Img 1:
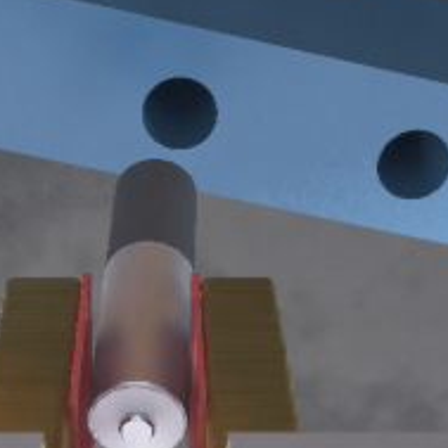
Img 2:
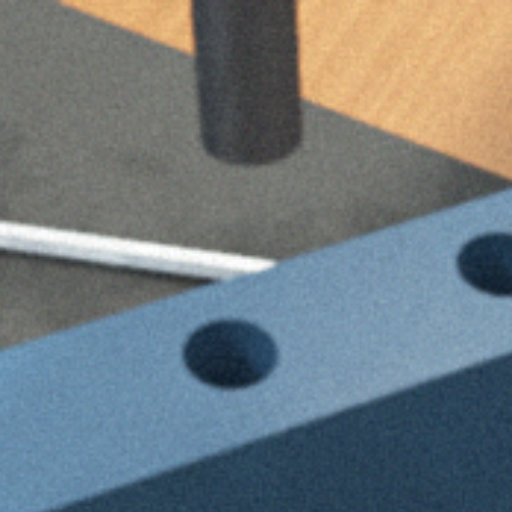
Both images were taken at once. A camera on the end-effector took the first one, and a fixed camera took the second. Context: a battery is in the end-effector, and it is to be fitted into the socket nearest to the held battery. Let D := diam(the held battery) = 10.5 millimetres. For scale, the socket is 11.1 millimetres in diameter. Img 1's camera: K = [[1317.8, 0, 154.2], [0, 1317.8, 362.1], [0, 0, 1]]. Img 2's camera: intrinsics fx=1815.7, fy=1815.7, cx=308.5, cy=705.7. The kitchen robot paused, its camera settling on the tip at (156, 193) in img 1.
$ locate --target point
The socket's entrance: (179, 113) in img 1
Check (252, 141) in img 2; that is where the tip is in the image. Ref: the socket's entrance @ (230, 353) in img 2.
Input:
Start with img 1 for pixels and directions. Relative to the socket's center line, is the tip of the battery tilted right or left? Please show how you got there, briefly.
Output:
Tip at (156, 193)
30 mm back along its center line: (144, 338)
If it were straight, that would be at (156, 299)
The difference has a component of 13.3 px left
At about 9.19 px/mm, that's 13.3 / 9.19 = 1.4 mm
Its tail end leans asin(1.4 / 30) = 3° that way, so its tip points right
Answer: right
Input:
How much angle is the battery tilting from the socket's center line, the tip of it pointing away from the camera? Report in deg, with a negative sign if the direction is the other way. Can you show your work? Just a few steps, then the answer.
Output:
If it were straight, the battery would be seen about 22° from end-on
It's seen about 32° from end-on
Its tail end leans 32 - 22 = 10° farther from the camera, so its tip points closer to the camera
Answer: -10
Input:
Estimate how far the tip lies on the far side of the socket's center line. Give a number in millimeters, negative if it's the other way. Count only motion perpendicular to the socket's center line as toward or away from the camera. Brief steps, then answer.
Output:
Img 1: tip at (156, 193), socket at (179, 113)
Img 2: tip at (252, 141), socket at (230, 353)
Let g be the gap along the axis, d the offset away from img 1's camera, and s the offset to the right in img 1
s ≈ -3.5 mm
In img 1 it looks 9.7 mm out along the axis: 0.33 g + 0.95 d + 0.03 s = 9.7
In img 2 it looks 21.4 mm out along the axis: 0.69 g + 0.56 d - 0.46 s = 21.4
Solving: g = 28.3 mm, d = 0.5 mm
Answer: 0.5
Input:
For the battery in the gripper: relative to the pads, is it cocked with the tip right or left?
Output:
right
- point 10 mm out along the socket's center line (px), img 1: (180, 137)
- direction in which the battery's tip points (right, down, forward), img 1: [0.04, -0.63, 0.77]
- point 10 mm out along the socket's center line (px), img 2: (230, 289)
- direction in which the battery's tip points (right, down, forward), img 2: [0.03, 0.67, 0.74]
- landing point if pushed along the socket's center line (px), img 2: (249, 335)
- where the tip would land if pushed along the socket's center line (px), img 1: (155, 119)
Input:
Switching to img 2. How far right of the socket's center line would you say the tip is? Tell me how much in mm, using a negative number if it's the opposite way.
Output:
2.2
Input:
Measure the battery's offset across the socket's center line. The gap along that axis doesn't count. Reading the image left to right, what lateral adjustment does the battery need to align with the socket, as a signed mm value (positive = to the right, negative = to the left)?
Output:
-2.2 mm
